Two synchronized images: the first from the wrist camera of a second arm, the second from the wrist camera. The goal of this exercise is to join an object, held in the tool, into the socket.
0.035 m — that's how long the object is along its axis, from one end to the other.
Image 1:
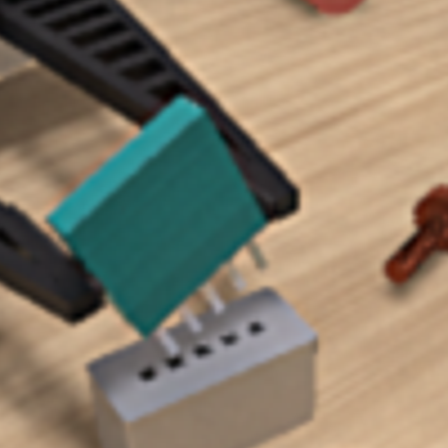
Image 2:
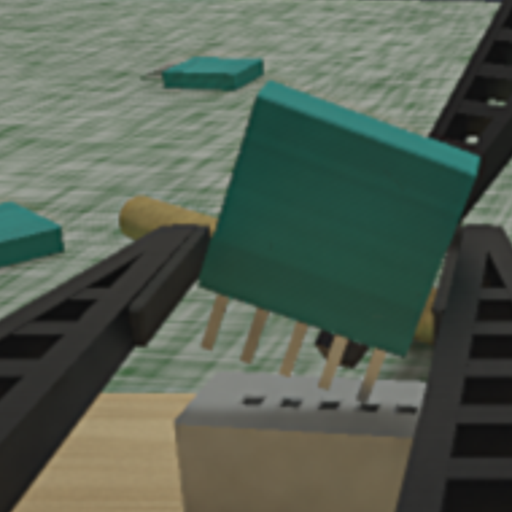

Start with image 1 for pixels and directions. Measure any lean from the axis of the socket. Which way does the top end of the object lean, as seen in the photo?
Left

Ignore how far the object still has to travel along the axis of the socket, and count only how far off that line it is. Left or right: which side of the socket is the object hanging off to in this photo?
right

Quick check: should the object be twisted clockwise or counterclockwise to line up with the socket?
clockwise

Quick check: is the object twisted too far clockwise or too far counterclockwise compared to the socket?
counterclockwise

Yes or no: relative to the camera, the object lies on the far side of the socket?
Yes

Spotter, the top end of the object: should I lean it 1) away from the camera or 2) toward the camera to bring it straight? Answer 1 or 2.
1

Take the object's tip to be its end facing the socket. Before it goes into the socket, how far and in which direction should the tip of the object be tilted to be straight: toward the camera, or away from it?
9° toward the camera

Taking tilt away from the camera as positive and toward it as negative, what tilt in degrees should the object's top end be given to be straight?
+9°
